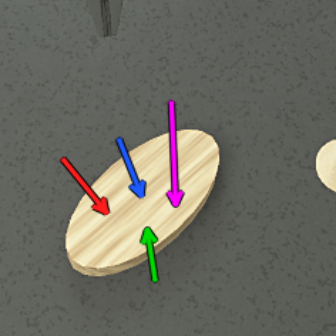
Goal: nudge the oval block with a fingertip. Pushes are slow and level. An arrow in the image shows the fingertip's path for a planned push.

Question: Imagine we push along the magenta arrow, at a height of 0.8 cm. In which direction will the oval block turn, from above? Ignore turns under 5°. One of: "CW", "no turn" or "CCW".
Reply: CW
